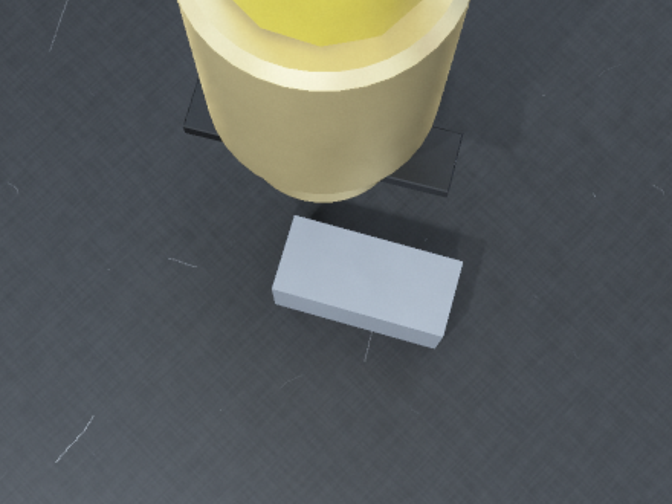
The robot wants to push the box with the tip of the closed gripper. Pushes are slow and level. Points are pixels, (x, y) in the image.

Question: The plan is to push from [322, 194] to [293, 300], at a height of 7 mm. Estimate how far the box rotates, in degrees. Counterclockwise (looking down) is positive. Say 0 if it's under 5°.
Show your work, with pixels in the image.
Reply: In the image, it goes mostly down.
The center of mass is at [366, 283]. Projected to the push's height, it's at [365, 287].
The push's line passes left of the center of mass.
Pushing down, left of the center of mass, turns it counterclockwise.
Answer: 42
